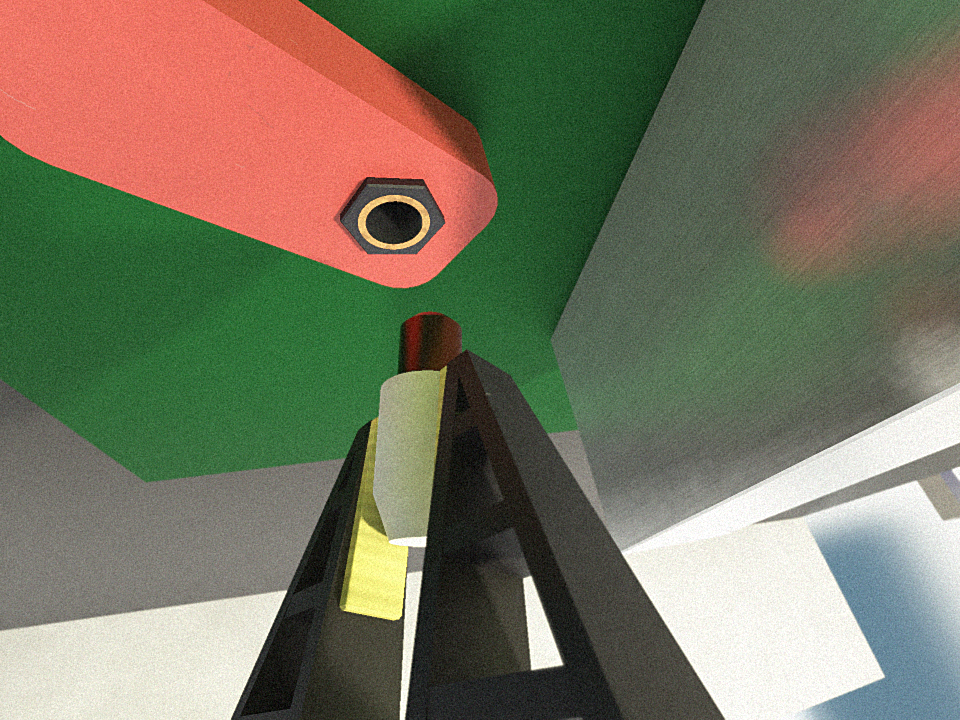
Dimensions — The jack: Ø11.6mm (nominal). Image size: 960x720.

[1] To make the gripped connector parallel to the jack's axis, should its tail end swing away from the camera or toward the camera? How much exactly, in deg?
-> 3° toward
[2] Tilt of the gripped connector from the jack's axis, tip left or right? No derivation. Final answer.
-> right
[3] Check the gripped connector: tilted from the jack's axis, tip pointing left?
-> no
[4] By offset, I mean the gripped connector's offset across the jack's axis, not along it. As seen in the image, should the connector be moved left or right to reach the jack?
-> Left
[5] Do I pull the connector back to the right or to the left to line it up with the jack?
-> left
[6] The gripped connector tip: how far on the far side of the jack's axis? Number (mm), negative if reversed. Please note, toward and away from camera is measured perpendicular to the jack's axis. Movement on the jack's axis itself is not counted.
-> +3.0
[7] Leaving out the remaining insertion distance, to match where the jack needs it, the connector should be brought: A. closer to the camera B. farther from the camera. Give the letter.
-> A
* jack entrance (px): (394, 223)
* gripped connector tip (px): (431, 323)
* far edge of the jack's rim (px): (398, 244)
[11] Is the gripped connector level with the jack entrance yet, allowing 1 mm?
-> no
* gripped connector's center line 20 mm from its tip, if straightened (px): (447, 420)
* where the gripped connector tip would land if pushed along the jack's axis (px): (416, 232)
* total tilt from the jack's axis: 9°
